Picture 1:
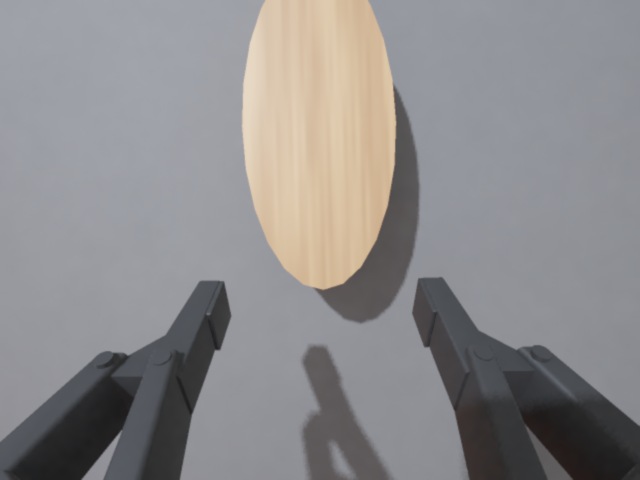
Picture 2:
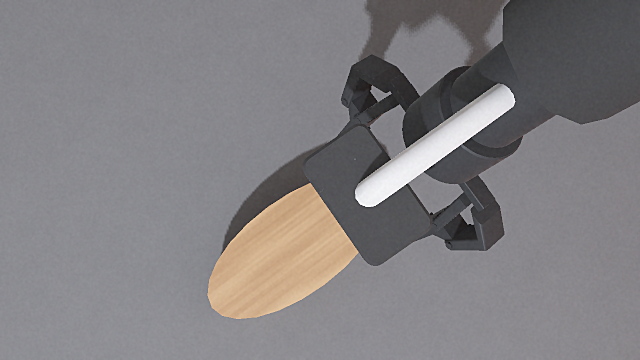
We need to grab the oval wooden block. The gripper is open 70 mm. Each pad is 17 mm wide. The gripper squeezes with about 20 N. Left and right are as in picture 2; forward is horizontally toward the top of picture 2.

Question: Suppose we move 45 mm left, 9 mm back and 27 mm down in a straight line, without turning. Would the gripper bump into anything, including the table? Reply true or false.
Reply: true
